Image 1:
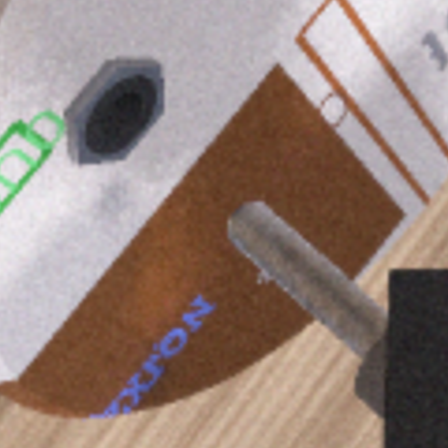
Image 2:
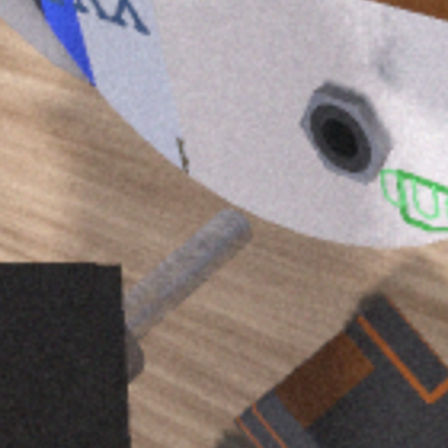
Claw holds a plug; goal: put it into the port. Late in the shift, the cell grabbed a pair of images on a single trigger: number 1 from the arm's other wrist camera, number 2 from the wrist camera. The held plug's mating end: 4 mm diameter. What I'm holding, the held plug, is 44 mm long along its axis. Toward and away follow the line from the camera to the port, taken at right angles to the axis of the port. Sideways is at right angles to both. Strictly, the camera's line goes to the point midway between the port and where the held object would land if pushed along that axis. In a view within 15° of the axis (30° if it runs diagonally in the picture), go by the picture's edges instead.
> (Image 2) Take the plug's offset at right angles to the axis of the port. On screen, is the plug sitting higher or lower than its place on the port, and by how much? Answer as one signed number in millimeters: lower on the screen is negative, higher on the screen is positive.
-0.7 mm
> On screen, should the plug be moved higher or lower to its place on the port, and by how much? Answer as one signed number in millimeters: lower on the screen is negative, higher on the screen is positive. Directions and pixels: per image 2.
+0.7 mm
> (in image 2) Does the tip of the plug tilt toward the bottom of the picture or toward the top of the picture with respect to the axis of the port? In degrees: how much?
Up, 3.7°
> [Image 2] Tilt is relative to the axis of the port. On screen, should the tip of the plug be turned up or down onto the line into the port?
down
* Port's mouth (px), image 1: (121, 115)
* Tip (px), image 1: (241, 217)
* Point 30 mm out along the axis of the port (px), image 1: (383, 315)
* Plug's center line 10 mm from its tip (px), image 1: (324, 291)
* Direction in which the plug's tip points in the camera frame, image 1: [-0.71, -0.57, 0.42]
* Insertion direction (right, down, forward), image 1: [-0.75, -0.53, 0.38]
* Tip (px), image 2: (239, 222)
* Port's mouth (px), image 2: (340, 138)
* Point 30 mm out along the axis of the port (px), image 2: (119, 303)
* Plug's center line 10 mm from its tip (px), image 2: (169, 284)
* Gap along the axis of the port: 15.2 mm
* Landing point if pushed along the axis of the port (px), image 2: (345, 143)
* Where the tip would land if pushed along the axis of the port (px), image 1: (114, 120)
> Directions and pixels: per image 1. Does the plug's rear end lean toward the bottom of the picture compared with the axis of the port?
Yes
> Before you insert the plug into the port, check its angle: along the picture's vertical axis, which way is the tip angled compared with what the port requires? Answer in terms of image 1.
Up
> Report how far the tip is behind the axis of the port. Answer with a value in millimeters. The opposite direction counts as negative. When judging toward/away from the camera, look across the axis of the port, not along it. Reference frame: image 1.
-0.3
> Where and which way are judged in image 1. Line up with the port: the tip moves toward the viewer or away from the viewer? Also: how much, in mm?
Away, 0.3 mm
